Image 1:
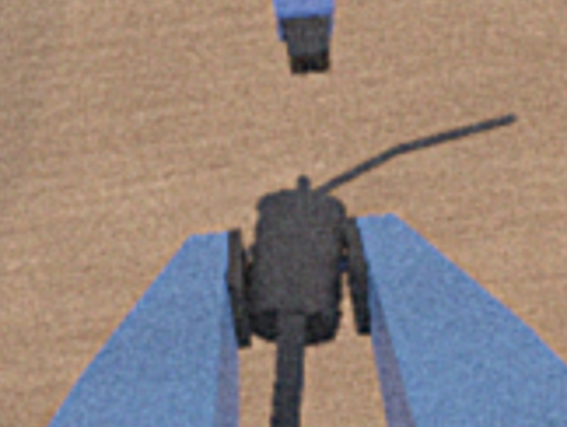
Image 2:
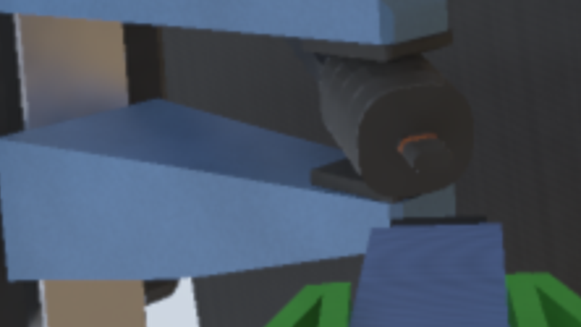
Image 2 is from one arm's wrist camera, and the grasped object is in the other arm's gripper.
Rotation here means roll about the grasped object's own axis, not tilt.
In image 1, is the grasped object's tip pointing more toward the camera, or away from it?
away

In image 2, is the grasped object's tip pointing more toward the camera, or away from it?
toward

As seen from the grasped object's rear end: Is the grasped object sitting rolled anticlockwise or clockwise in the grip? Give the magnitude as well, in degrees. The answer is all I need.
clockwise, 2°
